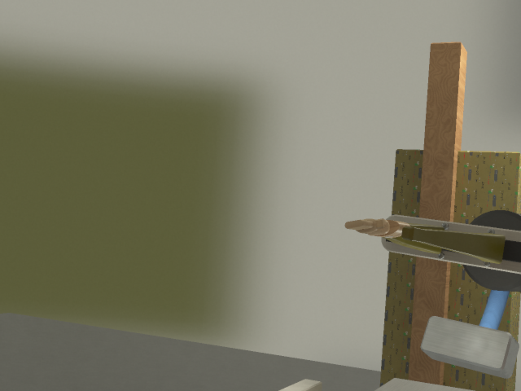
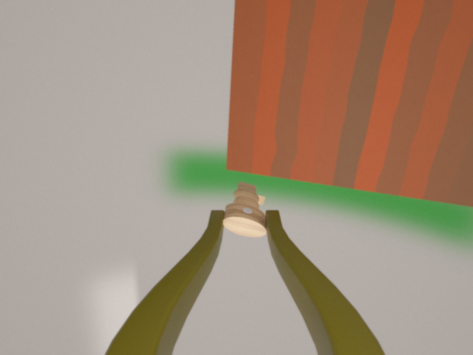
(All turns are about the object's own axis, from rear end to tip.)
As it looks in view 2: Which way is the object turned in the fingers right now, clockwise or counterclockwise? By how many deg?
Clockwise, 15.8 degrees

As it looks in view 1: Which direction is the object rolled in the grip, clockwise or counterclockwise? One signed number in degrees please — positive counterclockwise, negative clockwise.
15.8

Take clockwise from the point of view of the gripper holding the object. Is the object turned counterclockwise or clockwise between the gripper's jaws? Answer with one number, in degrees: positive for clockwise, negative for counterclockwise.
15.8
